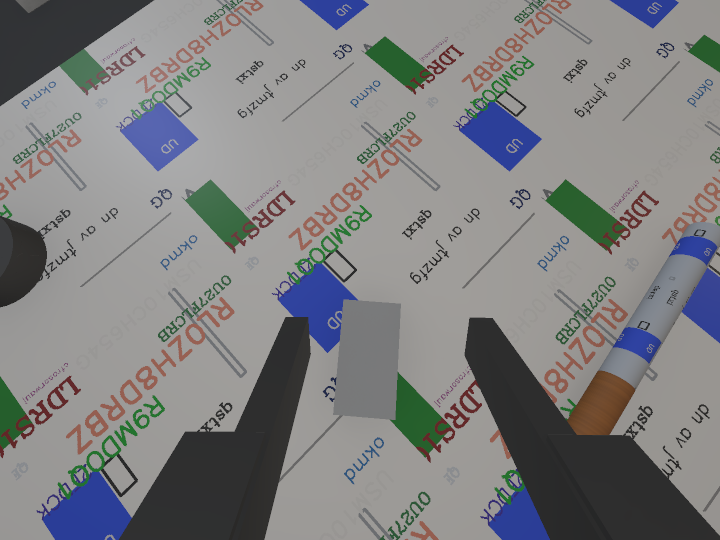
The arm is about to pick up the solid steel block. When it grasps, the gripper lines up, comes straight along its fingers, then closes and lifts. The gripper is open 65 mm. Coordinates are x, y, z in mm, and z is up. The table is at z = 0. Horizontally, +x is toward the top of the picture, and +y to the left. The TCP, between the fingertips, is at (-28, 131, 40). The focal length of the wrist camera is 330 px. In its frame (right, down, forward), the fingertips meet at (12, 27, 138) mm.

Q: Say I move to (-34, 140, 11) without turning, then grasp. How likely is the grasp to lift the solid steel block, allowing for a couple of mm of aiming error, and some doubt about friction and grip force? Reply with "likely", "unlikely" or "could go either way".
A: likely

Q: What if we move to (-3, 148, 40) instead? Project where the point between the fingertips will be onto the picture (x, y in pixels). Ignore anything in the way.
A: (348, 275)
